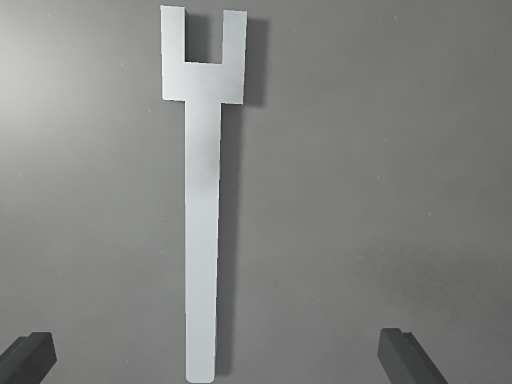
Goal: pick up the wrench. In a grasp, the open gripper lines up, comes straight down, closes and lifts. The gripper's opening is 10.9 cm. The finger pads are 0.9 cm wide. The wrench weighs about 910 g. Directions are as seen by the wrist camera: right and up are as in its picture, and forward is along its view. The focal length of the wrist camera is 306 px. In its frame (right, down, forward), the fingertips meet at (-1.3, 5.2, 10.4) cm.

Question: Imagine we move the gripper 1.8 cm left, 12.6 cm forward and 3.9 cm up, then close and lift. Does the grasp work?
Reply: Yes.

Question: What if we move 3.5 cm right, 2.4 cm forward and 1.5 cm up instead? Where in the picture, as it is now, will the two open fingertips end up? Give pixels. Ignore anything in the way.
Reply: (178, 279) and (438, 277)

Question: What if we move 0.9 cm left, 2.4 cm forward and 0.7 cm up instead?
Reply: (73, 300) and (334, 298)
